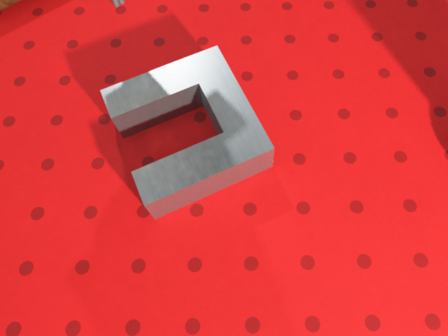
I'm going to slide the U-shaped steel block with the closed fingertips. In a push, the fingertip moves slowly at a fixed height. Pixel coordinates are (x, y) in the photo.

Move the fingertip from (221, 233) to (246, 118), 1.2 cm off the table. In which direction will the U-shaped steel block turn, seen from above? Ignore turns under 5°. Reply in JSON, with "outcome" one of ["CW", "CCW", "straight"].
{"outcome": "CCW"}
